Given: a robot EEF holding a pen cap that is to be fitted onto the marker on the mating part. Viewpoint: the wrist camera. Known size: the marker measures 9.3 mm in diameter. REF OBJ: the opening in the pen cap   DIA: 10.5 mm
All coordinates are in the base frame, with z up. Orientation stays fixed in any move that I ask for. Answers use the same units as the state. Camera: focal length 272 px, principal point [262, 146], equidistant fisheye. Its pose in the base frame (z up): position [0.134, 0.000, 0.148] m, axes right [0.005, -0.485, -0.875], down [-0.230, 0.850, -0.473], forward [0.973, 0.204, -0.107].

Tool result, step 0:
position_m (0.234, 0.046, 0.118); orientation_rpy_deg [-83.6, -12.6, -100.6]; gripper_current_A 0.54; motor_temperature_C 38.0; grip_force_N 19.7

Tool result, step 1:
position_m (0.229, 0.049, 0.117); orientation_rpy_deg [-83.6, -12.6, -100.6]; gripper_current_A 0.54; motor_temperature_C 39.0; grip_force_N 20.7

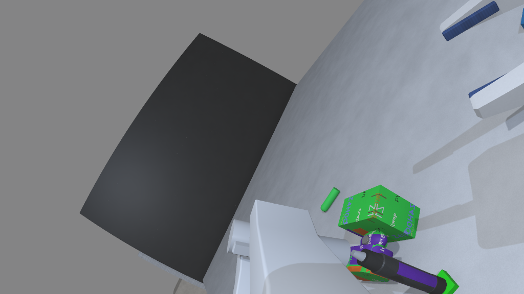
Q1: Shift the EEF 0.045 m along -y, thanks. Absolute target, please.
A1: (0.229, 0.004, 0.117)
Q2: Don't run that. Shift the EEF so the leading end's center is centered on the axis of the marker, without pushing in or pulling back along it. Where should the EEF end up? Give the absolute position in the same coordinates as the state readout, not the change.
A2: (0.237, 0.050, 0.117)
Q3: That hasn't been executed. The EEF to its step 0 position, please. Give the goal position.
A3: (0.234, 0.046, 0.118)
